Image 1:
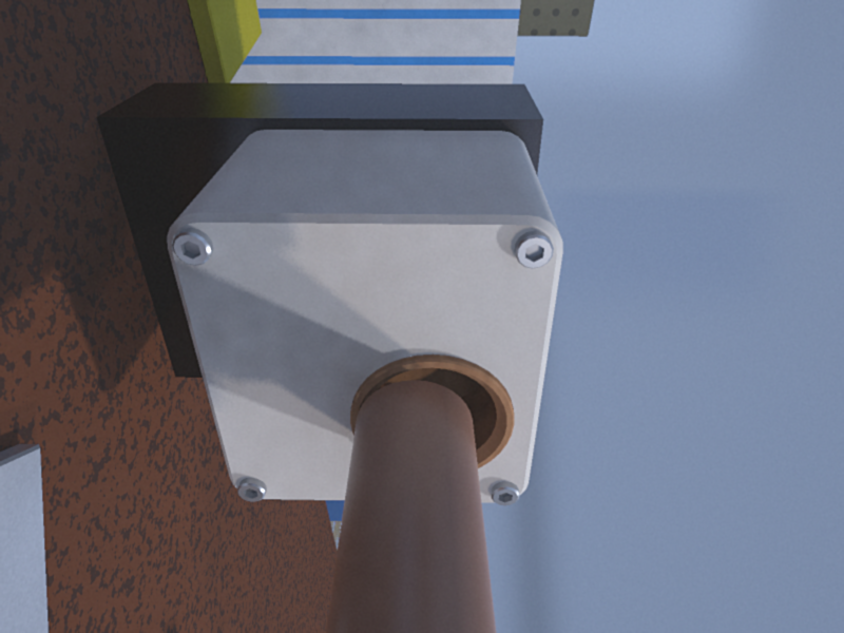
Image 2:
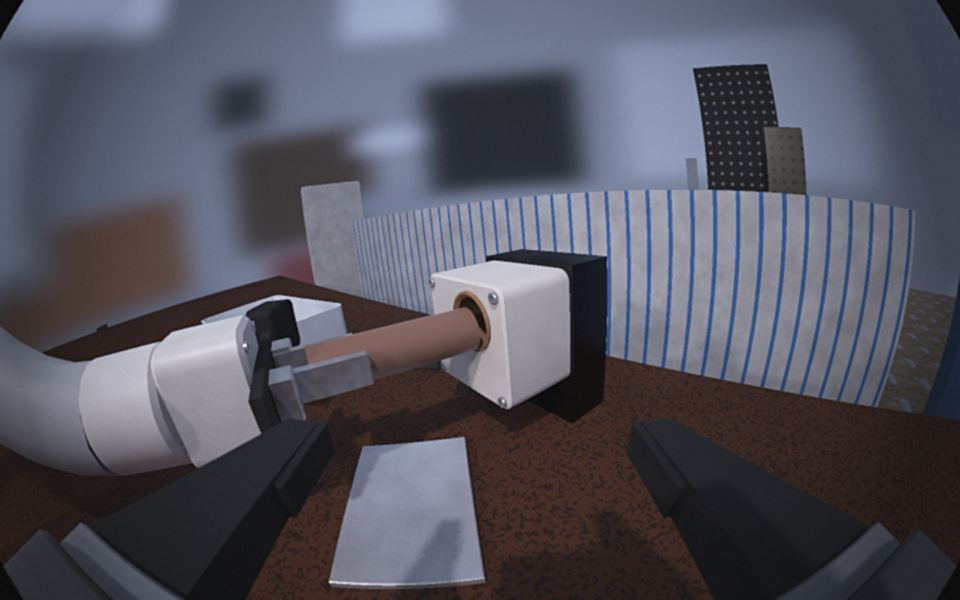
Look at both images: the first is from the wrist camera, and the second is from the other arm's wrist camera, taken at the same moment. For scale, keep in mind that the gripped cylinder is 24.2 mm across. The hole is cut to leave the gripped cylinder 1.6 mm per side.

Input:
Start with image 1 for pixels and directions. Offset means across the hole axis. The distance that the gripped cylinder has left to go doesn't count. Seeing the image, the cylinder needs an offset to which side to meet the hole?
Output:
The right

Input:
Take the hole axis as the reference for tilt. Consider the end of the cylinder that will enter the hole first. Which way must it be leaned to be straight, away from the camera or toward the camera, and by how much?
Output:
Toward the camera, 4°

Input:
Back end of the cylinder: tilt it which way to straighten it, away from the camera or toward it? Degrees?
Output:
Away from the camera, 4°

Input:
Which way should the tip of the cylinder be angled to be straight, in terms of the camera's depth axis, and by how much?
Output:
Toward the camera, 4°
